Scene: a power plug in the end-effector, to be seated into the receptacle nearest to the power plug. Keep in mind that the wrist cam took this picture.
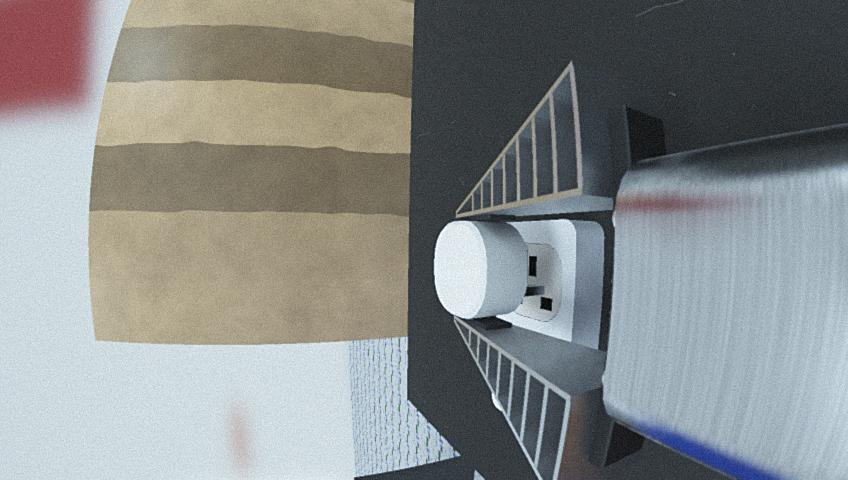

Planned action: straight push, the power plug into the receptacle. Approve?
No. Shift the power plug 7.3 mm down in the image and 4.5 mm farther from the camera. Then slide it straight in.
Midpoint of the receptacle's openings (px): [532, 281]
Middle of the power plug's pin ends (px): [525, 266]
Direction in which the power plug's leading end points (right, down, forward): [0.92, 0.01, 0.39]
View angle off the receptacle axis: 50 degrees

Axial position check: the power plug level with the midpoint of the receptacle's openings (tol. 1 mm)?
No
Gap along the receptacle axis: 7.2 mm
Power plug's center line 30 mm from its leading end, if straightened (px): [471, 268]
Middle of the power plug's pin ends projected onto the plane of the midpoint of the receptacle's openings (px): [537, 266]
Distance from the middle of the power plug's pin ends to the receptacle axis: 8.6 mm
